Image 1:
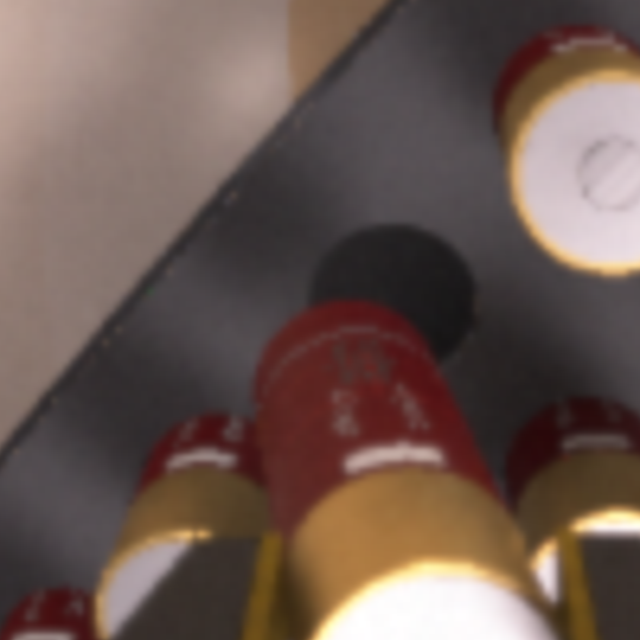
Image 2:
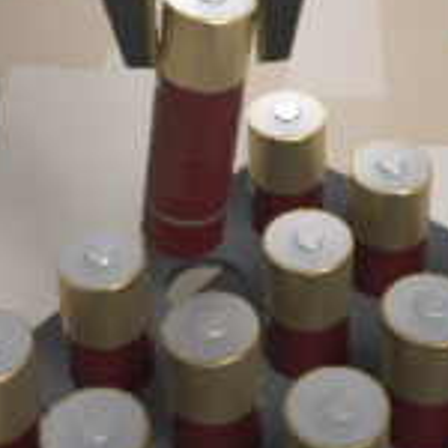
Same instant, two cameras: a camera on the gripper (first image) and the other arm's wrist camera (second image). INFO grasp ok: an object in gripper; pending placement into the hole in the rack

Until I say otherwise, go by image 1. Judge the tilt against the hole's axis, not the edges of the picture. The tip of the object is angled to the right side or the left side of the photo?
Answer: It is angled to the left side.
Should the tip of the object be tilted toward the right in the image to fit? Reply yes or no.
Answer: yes
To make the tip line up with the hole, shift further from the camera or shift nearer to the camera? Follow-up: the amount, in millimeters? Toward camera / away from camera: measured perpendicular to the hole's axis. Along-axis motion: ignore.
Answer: 3 mm nearer
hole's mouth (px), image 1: (393, 306)
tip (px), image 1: (345, 387)
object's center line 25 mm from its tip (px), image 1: (370, 468)
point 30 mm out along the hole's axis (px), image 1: (389, 385)
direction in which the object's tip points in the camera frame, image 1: [-0.12, -0.46, 0.88]
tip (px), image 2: (182, 231)
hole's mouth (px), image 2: (206, 285)
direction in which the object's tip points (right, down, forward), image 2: [-0.14, 0.85, 0.51]
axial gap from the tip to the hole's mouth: 22 mm
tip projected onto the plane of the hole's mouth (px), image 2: (186, 295)
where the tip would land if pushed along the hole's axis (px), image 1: (352, 328)
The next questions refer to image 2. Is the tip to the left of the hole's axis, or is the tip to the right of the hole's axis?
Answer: left
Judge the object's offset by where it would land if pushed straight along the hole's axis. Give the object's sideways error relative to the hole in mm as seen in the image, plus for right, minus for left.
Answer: -5 mm
